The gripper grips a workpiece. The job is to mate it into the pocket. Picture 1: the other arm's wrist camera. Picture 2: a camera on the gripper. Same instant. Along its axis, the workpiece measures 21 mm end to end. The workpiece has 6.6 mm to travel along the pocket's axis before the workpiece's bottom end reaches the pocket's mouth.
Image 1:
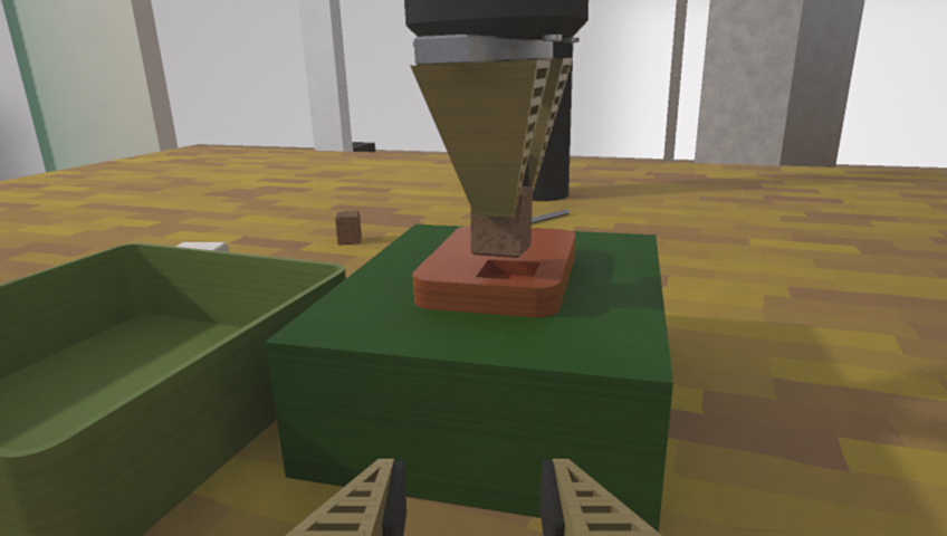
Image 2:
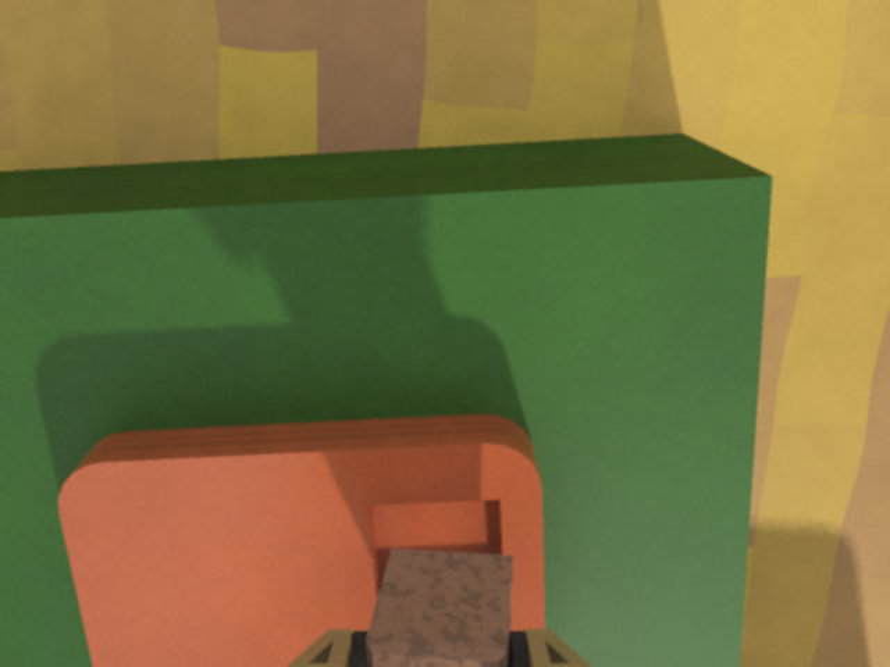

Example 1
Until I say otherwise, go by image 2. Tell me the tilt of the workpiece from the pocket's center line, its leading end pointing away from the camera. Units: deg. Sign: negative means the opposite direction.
0
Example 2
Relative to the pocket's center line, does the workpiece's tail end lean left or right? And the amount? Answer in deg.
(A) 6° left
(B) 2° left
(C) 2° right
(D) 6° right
A
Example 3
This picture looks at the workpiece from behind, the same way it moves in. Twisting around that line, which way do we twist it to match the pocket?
Counterclockwise.
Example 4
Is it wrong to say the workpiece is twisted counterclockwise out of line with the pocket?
Yes
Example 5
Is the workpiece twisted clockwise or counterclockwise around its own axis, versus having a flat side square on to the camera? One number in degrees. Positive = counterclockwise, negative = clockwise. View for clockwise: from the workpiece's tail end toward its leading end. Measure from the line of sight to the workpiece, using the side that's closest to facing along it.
7
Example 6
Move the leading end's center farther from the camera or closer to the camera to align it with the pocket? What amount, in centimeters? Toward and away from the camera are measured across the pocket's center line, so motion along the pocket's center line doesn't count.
closer, 0.2 cm
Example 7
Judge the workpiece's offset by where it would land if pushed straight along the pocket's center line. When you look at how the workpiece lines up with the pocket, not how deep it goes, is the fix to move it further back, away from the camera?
No
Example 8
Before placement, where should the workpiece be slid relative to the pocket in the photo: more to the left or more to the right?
It should be slid more to the left.
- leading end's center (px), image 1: (501, 252)
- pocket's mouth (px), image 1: (508, 269)
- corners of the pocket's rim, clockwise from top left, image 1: (487, 259), (540, 262), (532, 281), (475, 277)
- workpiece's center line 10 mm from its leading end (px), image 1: (502, 221)
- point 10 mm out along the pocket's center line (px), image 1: (508, 240)
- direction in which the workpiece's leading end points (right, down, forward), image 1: [-0.01, 0.97, 0.23]
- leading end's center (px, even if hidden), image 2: (452, 599)
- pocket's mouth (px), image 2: (437, 559)
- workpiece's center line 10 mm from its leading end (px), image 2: (444, 646)
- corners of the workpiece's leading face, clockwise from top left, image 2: (399, 550), (505, 557), (503, 645), (401, 638)
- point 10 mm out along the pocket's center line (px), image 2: (437, 602)
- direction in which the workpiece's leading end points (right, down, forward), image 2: [0.11, -0.33, 0.94]
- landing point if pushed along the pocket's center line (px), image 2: (451, 571)
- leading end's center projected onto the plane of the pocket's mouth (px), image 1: (501, 271)
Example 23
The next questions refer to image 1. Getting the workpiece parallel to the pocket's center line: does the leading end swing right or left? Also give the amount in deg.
right, 1°
